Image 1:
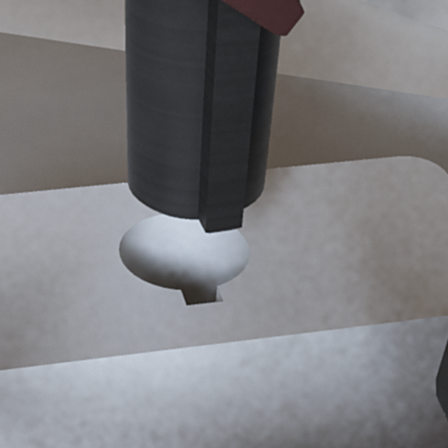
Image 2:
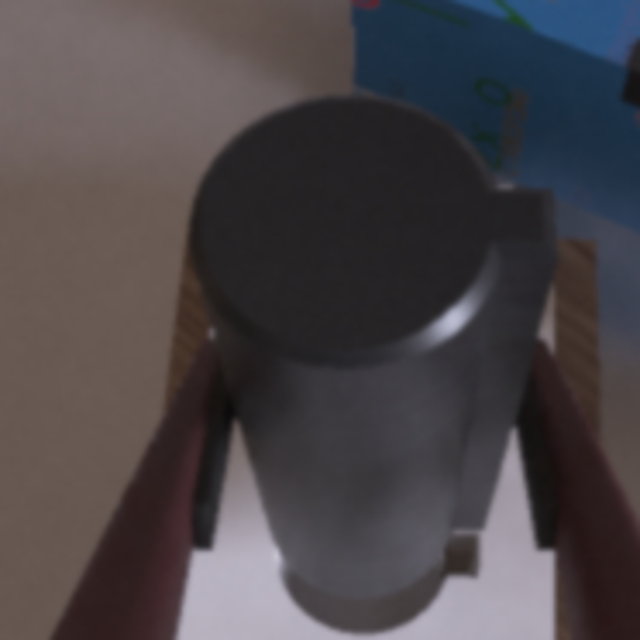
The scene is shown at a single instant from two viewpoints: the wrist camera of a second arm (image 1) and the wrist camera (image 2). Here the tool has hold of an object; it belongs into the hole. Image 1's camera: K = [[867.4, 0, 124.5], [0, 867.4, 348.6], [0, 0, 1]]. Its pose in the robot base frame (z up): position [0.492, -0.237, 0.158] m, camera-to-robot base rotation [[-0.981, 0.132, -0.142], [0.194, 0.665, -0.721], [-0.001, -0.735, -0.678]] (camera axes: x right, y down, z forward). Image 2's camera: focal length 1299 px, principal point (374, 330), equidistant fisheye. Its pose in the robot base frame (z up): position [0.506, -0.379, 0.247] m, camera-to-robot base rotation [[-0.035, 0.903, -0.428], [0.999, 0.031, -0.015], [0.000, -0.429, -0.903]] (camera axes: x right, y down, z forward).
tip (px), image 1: (195, 184)
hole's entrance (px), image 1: (184, 249)
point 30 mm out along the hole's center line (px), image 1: (191, 121)
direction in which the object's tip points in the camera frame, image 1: [0.02, 0.73, 0.68]
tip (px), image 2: (360, 510)
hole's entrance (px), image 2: (363, 549)
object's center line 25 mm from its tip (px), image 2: (357, 455)
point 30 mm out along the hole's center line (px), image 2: (362, 491)
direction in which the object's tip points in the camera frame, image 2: [0.00, 0.42, 0.91]
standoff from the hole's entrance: 15.5 mm
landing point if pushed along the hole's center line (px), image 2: (361, 539)
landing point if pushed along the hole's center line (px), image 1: (191, 247)

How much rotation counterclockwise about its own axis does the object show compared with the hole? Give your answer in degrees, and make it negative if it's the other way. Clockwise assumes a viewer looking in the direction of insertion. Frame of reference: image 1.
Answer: 3

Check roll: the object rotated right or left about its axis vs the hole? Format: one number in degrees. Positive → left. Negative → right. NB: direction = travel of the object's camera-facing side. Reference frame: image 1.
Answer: -3

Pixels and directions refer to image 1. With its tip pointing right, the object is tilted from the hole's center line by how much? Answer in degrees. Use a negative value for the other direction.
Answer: 1

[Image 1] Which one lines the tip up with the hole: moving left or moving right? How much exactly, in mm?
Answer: 1.6 mm left

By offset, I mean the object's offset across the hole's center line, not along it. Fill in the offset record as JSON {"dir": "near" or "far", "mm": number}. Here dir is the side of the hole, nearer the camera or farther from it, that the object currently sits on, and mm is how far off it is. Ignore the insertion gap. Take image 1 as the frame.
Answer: {"dir": "far", "mm": 0.9}

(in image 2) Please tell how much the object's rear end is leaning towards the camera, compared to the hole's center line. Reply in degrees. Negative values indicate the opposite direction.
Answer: 1

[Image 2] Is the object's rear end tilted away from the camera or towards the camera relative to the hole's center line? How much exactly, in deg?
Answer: 1 degree towards

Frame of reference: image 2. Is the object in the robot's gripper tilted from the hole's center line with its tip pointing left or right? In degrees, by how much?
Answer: 0 degrees

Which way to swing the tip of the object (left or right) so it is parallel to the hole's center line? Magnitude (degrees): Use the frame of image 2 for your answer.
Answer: 0 degrees
